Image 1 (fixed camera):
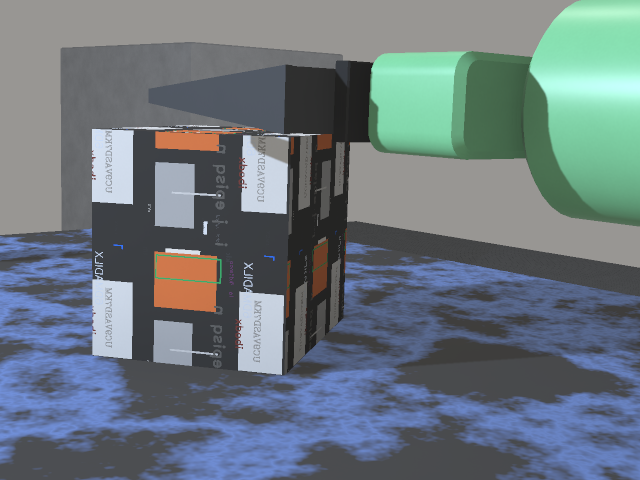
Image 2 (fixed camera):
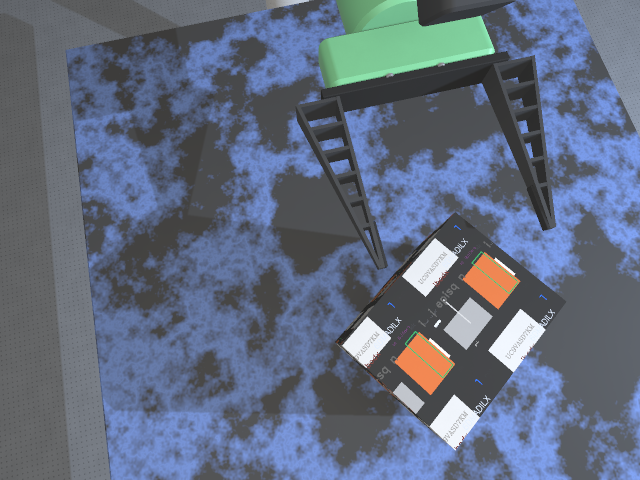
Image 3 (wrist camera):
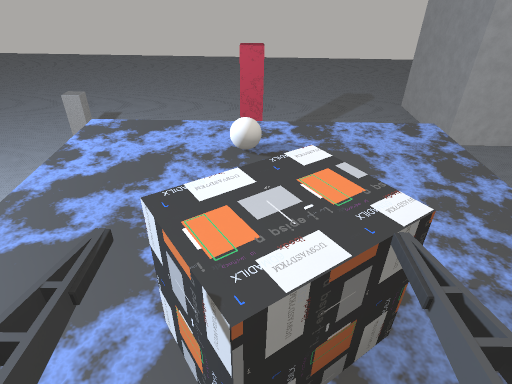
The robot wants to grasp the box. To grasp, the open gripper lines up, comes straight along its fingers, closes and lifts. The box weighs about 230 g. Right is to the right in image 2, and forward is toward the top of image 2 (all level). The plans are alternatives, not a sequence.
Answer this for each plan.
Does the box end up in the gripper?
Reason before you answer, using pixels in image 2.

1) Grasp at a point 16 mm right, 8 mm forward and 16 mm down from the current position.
Open fingertips: (407, 258) and (553, 224)
Their height above the table: 94 mm
Way in: clear.
The fingers overlap it by 22 mm from their tips.
They meet a corner or a slope.
That's too steep for friction to hold.
Answer: No

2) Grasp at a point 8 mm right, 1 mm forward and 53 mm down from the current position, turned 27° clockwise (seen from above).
Open fingertips: (384, 246) and (519, 278)
Their height above the table: 58 mm
Way in: clear.
The fingers overlap it by 23 mm from their tips.
They meet a corner or a slope.
That's too steep for friction to hold.
Answer: No
